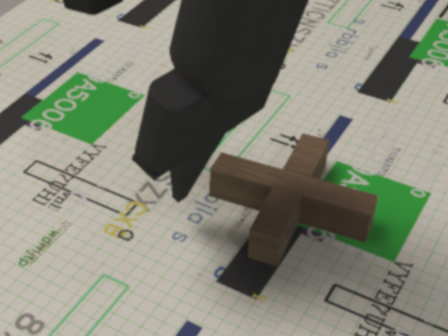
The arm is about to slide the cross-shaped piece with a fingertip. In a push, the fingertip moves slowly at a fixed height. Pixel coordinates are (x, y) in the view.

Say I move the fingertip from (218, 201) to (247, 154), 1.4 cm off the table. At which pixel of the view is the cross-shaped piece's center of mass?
(290, 195)

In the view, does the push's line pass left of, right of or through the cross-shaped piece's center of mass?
Left of it

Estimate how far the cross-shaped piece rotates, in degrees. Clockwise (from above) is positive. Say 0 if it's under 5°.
38
